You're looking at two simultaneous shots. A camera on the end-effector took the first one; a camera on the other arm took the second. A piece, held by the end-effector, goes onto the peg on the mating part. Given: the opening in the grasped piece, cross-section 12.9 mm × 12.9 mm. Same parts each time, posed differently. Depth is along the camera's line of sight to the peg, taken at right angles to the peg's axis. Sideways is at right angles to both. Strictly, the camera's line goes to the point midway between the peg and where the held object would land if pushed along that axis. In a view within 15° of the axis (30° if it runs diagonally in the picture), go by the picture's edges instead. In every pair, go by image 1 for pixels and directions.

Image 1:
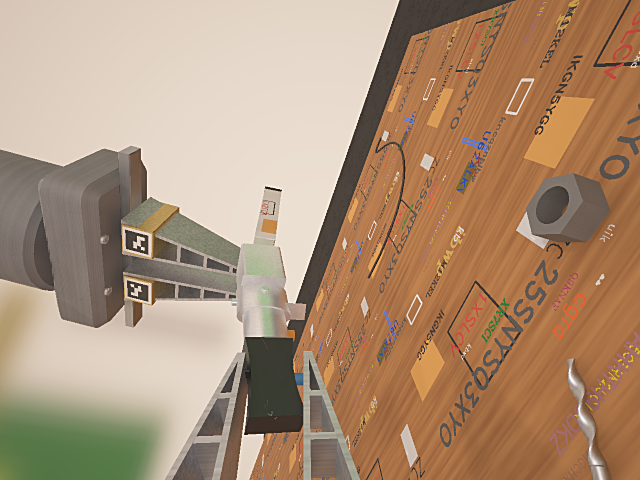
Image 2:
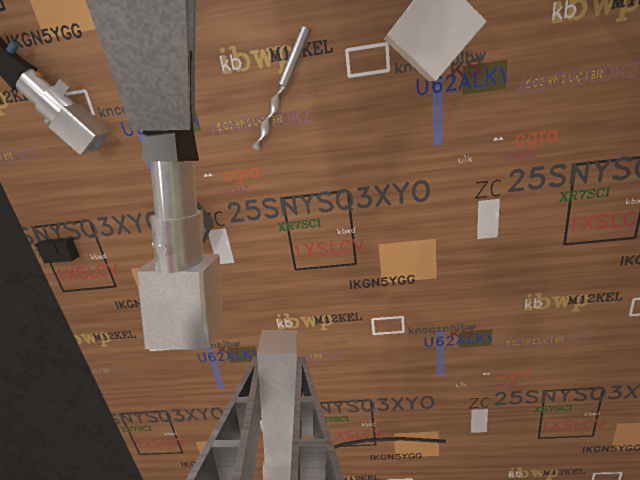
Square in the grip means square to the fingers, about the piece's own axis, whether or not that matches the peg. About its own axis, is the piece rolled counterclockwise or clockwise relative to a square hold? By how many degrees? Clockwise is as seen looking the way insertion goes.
clockwise, 14 deg

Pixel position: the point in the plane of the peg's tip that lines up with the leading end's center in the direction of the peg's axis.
(259, 255)

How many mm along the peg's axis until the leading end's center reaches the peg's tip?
4.1 mm

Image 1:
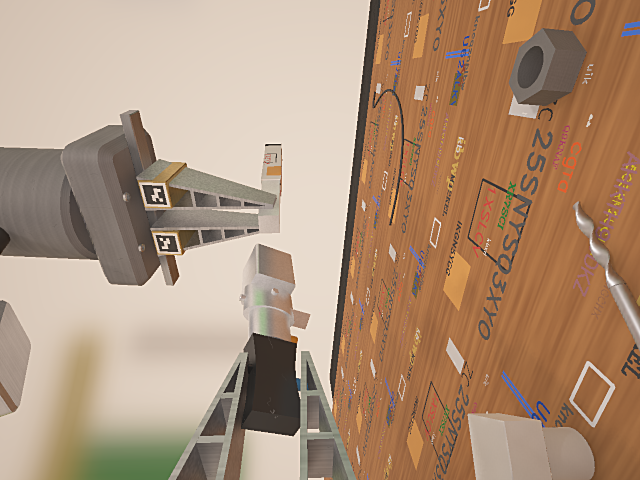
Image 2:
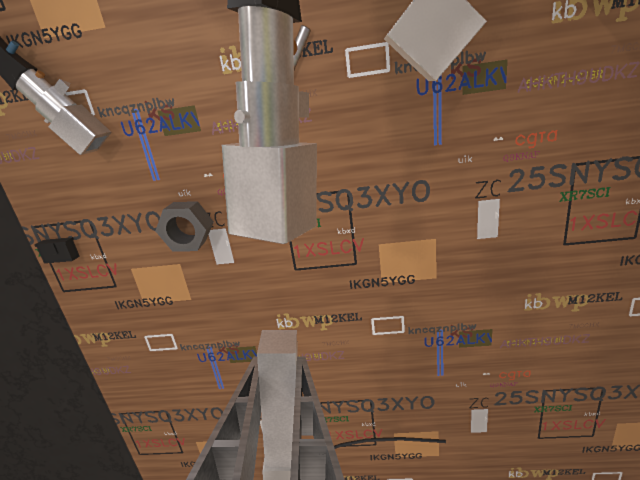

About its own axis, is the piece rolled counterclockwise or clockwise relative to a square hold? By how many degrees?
clockwise, 27 deg

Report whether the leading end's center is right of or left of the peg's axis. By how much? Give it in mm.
right, 0.3 mm

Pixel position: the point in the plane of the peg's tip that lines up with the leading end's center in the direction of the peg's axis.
(269, 224)

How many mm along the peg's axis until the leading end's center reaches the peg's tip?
38.8 mm

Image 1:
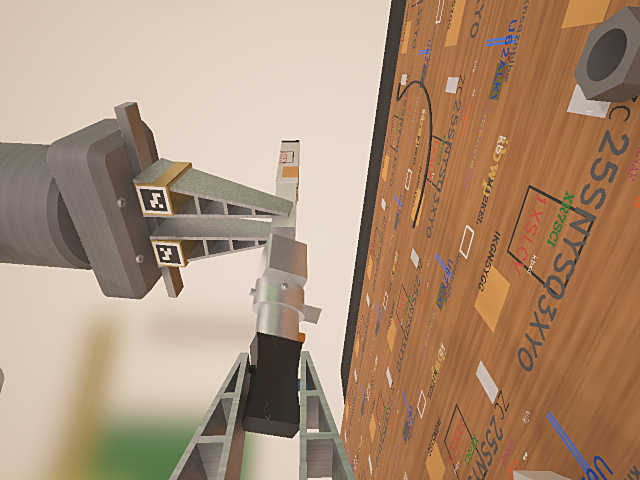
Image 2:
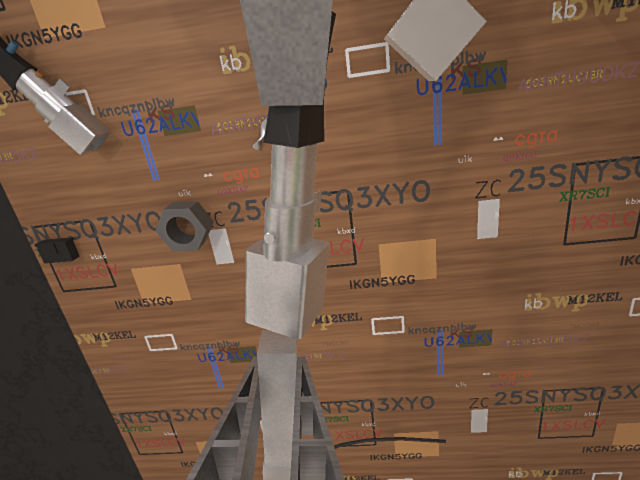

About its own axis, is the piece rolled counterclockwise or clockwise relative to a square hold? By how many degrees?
clockwise, 23 deg

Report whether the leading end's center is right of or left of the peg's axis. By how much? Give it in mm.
right, 0.4 mm

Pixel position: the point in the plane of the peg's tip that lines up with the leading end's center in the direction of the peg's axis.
(283, 241)

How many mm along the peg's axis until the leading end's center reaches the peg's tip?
9.9 mm

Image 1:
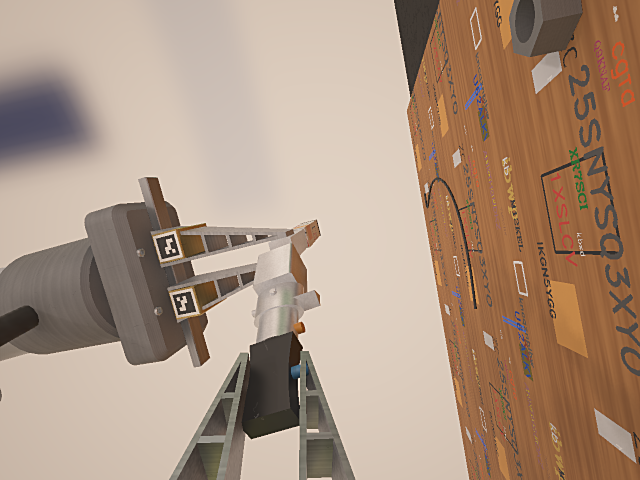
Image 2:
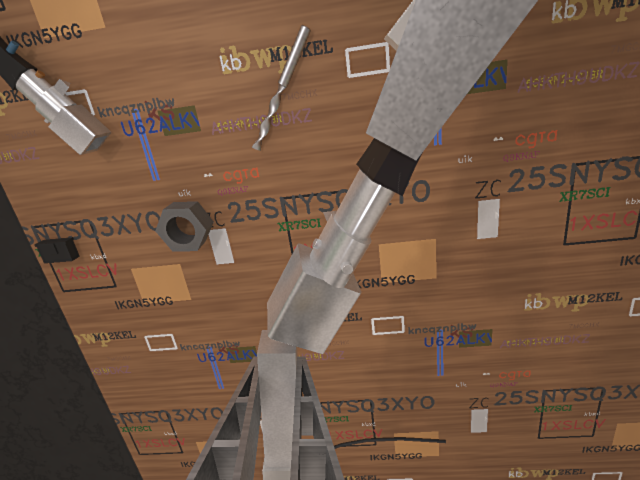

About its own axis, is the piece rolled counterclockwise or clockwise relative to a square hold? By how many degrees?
counterclockwise, 23 deg

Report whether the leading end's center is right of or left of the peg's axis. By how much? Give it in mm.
right, 1.5 mm

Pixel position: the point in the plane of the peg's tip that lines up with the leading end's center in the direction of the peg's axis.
(285, 261)

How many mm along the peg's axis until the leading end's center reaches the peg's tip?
5.3 mm

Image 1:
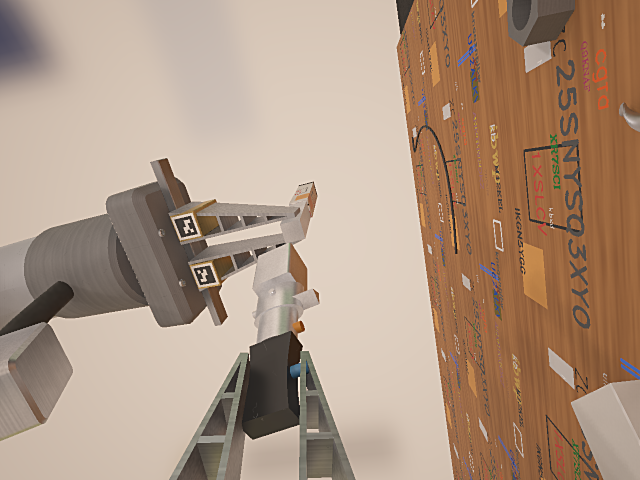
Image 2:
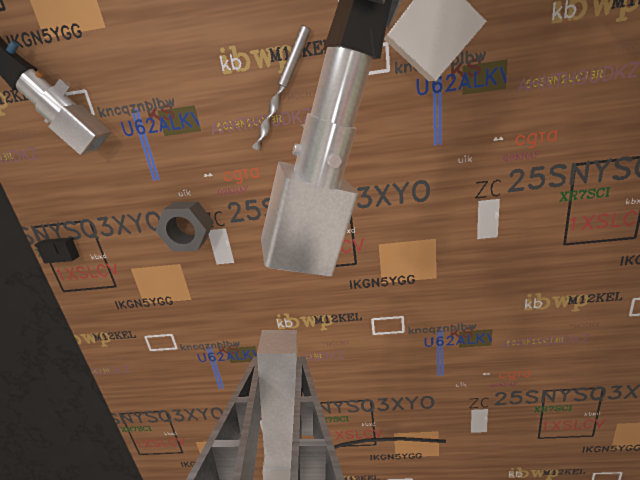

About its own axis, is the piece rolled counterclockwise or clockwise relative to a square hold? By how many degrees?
counterclockwise, 26 deg

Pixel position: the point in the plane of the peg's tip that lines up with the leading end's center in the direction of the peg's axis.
(290, 243)

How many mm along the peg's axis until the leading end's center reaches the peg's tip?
31.9 mm

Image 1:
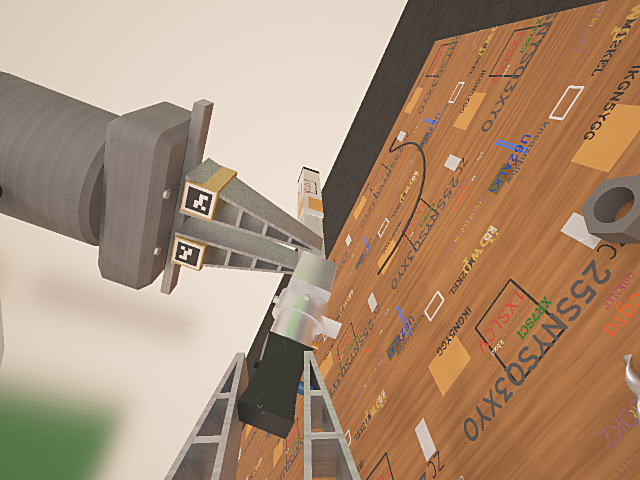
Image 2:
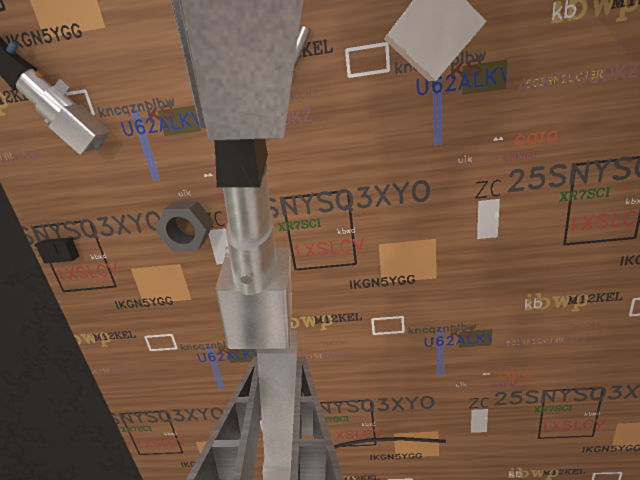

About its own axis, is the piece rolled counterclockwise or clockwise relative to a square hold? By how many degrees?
clockwise, 19 deg

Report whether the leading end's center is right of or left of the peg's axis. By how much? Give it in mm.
right, 1.7 mm

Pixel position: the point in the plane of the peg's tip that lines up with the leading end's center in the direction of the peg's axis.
(314, 264)

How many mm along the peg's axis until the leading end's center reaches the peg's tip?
6.3 mm
